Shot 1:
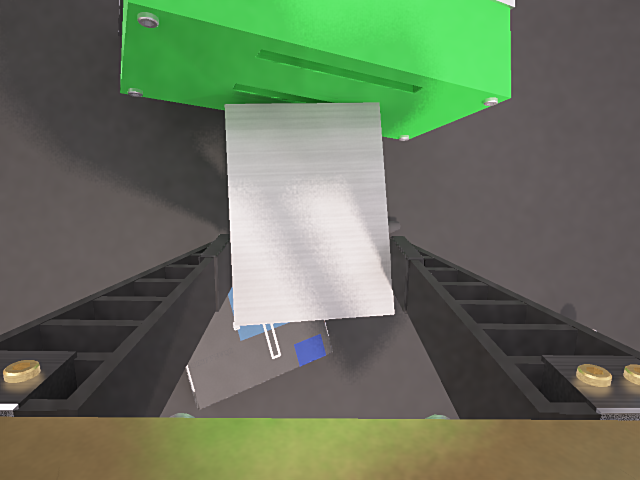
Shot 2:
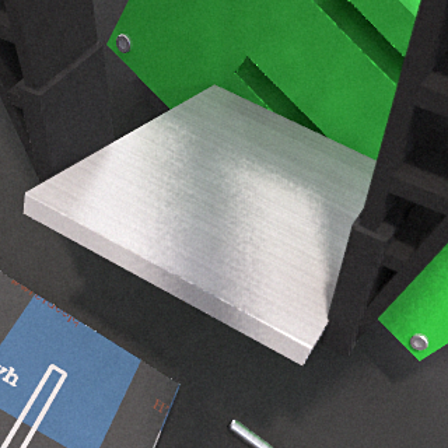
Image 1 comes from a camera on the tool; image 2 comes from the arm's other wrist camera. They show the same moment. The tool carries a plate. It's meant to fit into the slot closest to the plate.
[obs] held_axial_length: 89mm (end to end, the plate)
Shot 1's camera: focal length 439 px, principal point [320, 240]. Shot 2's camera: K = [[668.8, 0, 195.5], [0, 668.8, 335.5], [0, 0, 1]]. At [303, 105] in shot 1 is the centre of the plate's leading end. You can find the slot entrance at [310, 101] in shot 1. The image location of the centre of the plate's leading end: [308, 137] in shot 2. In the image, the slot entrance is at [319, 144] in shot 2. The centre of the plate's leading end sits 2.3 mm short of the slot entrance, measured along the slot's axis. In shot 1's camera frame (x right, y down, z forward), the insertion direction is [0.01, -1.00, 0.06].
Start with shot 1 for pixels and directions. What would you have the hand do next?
Swing the plate's rear end 4.0 degrees left, pivoting on its leading end. Turn it 19.1 degrees clockwise, as seen from its rear end. Move the plate 3 mm right and 2 mm farther from the camera. Then guide it straight in.
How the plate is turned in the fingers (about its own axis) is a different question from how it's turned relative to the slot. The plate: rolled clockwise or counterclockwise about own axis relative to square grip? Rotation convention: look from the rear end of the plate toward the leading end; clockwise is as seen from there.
clockwise
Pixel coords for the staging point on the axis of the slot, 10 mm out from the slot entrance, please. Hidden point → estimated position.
[310, 124]
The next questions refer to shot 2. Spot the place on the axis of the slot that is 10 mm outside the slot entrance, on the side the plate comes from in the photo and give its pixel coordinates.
[305, 155]
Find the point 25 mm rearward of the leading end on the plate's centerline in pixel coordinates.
[277, 166]
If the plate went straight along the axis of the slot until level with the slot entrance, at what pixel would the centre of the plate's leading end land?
[311, 135]
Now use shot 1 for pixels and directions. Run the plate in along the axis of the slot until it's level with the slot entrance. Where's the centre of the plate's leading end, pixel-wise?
[303, 99]
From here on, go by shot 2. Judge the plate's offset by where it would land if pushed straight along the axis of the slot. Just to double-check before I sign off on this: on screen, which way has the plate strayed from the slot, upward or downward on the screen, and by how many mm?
Upward, 2 mm
